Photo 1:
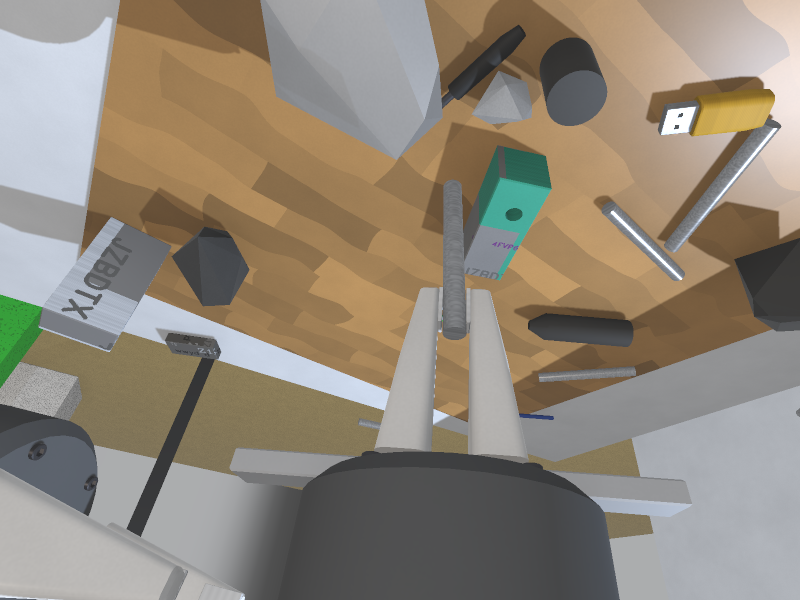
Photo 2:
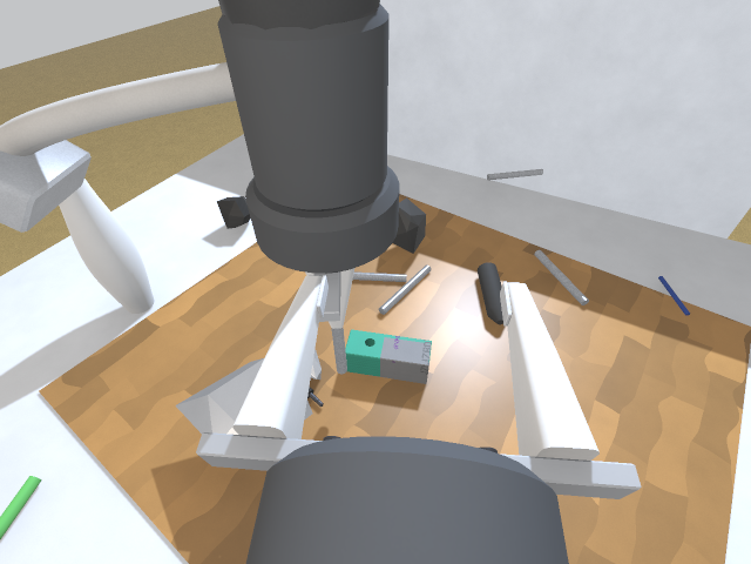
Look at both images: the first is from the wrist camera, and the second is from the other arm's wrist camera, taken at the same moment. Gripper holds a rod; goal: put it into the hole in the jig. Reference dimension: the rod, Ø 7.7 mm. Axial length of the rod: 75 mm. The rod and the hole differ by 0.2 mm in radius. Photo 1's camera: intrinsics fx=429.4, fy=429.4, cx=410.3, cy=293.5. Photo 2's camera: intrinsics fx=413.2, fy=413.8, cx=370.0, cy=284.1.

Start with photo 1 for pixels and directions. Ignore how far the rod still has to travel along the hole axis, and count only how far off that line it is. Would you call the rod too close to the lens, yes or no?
Yes

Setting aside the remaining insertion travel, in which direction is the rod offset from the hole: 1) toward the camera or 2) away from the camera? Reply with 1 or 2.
1

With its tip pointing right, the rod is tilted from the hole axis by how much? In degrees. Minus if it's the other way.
-2

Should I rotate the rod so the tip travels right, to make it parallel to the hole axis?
yes

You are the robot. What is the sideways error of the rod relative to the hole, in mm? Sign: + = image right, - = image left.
-27 mm

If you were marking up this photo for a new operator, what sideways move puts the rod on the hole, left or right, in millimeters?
Right, 27 mm
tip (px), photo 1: (452, 187)
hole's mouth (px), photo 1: (513, 214)
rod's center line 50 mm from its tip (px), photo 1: (453, 275)
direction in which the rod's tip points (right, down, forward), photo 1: [0.05, -0.78, 0.62]
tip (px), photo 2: (342, 369)
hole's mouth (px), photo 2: (369, 342)
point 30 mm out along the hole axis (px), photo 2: (369, 317)
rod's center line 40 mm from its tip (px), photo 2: (338, 333)
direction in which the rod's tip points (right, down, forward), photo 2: [0.02, 0.74, 0.68]
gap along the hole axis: 8 mm
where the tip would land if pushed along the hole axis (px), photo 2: (342, 375)
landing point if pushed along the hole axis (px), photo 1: (453, 176)
